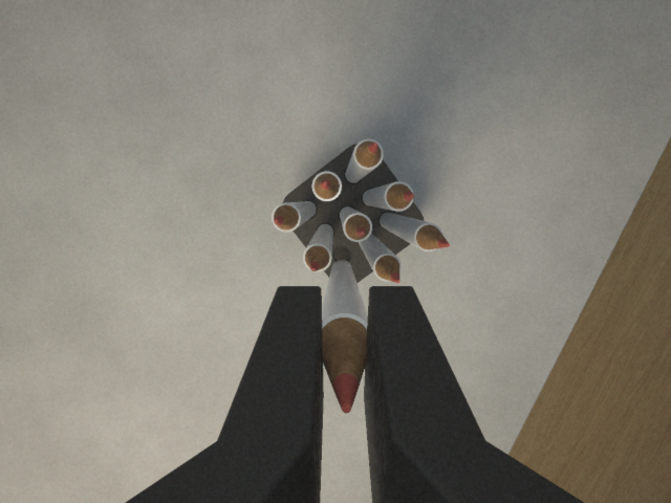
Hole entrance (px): (342, 255)
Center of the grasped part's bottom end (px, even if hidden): (341, 269)
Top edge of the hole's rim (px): (342, 246)
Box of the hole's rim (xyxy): [333, 246, 350, 263]
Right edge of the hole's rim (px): (350, 255)
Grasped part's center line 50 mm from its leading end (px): (342, 283)
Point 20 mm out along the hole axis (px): (343, 260)
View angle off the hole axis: 9°
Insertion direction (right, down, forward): [0.00, -0.14, 0.99]
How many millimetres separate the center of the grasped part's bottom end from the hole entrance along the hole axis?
Hard to tell from nearly end-on: roughly 28 to 51 mm. A side view would settle it.
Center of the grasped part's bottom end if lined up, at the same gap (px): (344, 268)
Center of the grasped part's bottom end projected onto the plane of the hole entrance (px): (340, 255)
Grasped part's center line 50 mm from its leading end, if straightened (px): (344, 296)
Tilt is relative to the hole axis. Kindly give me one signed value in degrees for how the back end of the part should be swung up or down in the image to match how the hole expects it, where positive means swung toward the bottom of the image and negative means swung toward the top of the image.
+5°
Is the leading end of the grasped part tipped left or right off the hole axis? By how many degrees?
Right, 1°
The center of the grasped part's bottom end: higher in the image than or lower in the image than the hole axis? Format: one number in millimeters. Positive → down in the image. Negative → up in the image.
0
